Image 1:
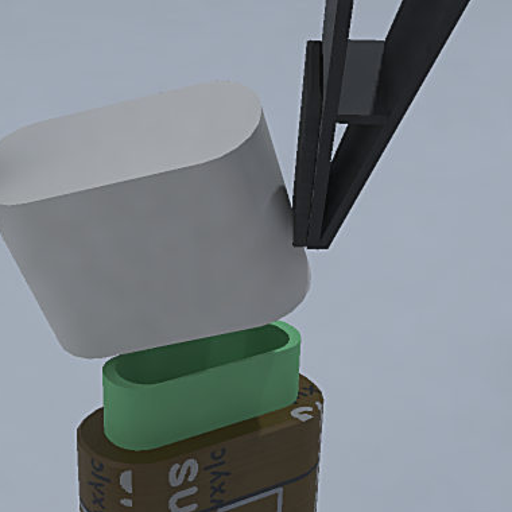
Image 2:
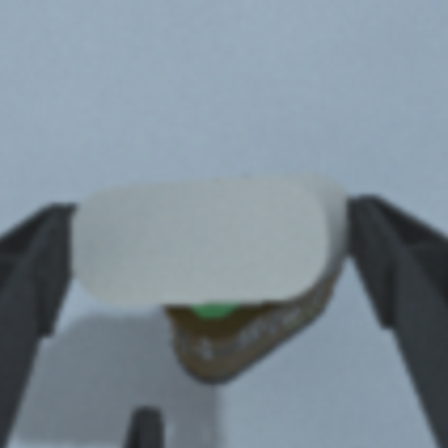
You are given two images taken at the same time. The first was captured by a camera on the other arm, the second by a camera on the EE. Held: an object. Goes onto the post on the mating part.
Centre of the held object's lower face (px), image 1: (182, 301)
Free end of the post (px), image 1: (204, 351)
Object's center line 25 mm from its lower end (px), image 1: (125, 166)
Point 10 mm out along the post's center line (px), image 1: (205, 290)
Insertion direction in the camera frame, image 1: [-0.02, 0.88, 0.47]
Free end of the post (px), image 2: (262, 238)
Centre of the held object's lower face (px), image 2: (244, 227)
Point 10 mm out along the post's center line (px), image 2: (264, 223)
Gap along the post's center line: 8 mm
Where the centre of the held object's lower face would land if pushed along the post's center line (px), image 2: (243, 240)
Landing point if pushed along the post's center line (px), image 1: (181, 351)
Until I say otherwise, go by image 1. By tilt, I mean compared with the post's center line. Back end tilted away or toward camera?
toward
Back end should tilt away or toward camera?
away
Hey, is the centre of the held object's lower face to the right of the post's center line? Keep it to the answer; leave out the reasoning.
No
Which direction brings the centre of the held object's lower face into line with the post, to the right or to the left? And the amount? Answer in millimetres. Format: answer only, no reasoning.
Right, 3 mm
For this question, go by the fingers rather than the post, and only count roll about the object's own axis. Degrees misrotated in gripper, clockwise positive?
-2.6°
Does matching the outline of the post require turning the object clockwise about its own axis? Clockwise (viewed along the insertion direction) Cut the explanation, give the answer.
No
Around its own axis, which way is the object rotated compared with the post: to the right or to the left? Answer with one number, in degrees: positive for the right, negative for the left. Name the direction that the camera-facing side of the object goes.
-32.9
